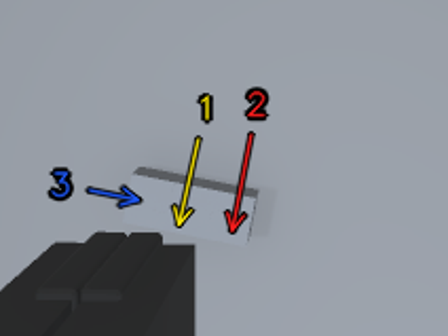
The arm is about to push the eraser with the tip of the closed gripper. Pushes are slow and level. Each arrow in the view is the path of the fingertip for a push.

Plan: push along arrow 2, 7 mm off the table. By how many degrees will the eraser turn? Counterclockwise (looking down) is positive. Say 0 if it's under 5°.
-48
